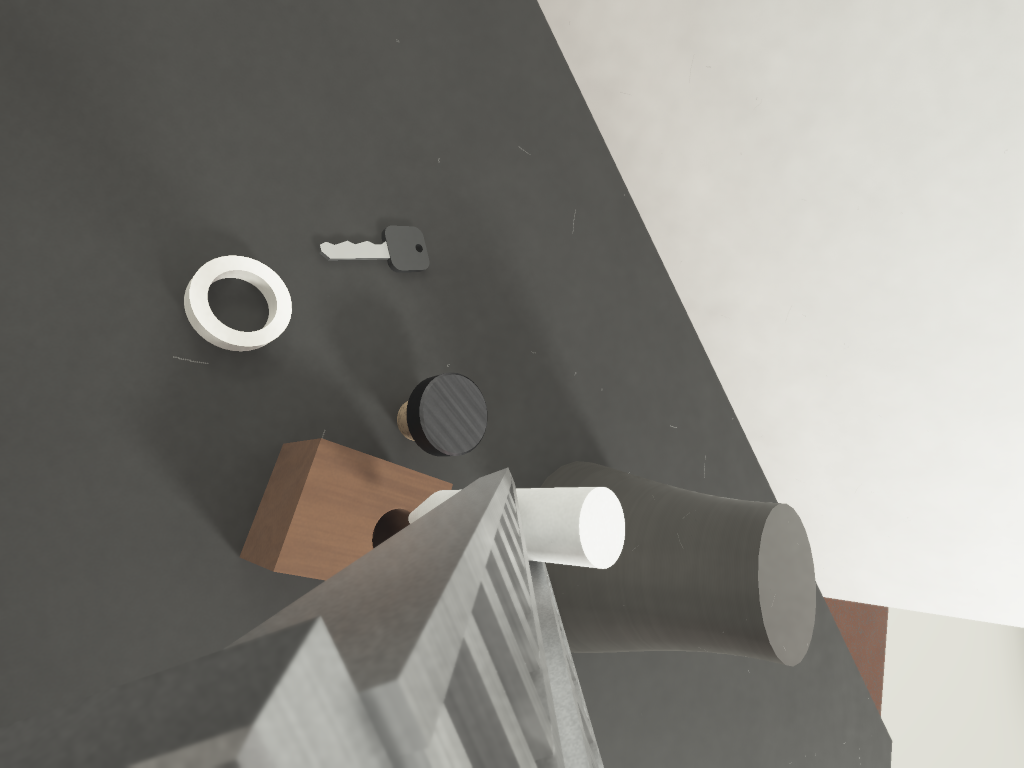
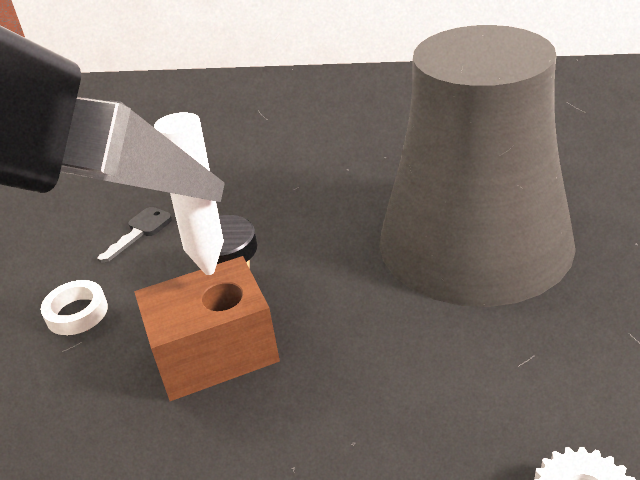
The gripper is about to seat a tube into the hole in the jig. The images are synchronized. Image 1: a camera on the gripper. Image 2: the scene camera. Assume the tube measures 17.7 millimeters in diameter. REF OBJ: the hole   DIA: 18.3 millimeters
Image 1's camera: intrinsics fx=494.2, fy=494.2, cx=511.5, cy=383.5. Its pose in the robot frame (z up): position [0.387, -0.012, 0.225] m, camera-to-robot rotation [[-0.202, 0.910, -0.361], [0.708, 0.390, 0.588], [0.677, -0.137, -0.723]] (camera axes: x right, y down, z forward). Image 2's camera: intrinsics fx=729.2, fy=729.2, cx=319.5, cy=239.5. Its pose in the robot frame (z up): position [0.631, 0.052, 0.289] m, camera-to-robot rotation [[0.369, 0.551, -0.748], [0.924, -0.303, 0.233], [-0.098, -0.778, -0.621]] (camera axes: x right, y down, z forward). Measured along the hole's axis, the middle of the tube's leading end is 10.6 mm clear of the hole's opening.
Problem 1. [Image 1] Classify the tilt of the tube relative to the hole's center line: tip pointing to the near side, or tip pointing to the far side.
near side

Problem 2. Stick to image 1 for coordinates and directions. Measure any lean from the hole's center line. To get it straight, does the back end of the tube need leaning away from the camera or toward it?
Toward the camera

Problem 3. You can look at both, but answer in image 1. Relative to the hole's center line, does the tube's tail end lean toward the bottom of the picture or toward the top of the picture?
up

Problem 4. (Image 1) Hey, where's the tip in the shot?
(414,518)

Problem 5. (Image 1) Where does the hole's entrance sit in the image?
(397,536)

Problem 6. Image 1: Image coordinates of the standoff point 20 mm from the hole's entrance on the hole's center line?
(430,541)

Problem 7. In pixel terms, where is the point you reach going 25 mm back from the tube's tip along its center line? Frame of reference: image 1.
(462,520)

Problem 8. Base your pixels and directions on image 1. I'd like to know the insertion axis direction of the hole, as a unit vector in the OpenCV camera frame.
[-0.68, 0.14, 0.72]

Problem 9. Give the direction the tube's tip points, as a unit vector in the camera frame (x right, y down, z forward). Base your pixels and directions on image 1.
[-0.71, 0.16, 0.69]

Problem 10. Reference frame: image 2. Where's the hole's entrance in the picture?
(221,296)

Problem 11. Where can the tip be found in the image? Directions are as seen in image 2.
(209,272)

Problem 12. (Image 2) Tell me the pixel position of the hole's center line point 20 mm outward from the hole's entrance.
(213,262)

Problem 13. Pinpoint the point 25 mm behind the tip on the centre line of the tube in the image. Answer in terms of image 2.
(199,226)

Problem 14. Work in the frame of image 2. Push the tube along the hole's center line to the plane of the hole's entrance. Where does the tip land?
(213,289)

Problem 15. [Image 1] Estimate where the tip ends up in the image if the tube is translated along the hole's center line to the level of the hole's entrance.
(397,516)

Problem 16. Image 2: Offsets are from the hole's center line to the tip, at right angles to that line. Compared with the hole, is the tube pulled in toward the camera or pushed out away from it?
Pushed out

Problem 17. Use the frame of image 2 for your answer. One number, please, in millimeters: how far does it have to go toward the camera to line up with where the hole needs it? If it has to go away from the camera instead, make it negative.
+6 mm
